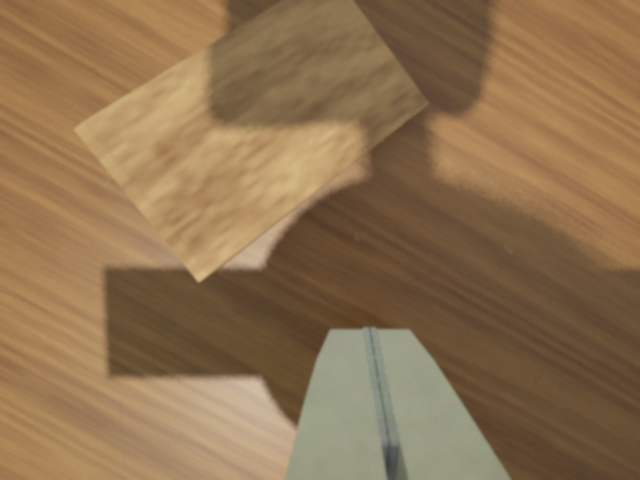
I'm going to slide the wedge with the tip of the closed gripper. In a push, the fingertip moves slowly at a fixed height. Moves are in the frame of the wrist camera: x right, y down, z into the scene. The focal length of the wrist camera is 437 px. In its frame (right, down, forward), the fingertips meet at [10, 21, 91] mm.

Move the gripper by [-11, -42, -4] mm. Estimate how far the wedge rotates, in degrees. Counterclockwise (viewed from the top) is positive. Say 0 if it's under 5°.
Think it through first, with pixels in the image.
The push goes from [368, 342] to [317, 137].
In the image, it goes mostly up.
The center of mass is at [245, 141].
The push's line passes right of the center of mass.
Pushing up, right of the center of mass, turns it counterclockwise.
Answer: 22

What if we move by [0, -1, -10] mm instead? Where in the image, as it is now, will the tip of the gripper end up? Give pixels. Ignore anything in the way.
[374, 348]

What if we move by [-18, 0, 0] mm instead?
[283, 342]
